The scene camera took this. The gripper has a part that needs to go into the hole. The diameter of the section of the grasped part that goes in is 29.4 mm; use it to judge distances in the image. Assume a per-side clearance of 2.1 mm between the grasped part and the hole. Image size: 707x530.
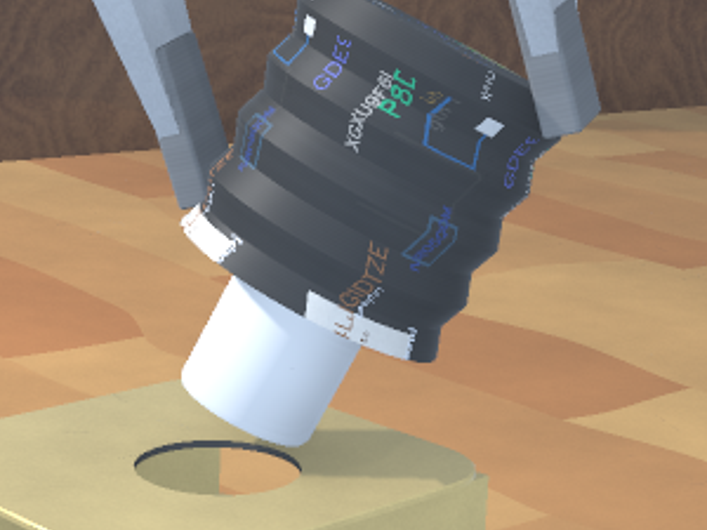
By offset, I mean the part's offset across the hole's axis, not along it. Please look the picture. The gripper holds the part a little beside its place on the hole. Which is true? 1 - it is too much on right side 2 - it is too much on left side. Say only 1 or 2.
1
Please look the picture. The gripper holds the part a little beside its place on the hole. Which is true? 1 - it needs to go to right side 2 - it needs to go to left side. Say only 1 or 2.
2
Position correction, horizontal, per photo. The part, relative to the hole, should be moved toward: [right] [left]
Left
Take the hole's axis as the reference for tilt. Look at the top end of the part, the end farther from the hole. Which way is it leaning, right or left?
Right
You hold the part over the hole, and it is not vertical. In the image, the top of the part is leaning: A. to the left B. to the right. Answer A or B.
B
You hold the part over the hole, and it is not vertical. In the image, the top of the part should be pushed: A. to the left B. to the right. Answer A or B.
A
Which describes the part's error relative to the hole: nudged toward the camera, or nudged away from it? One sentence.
It's nudged away from the camera.
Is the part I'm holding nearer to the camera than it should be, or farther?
It's farther than it should be.
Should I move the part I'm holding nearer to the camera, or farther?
I should move it nearer.
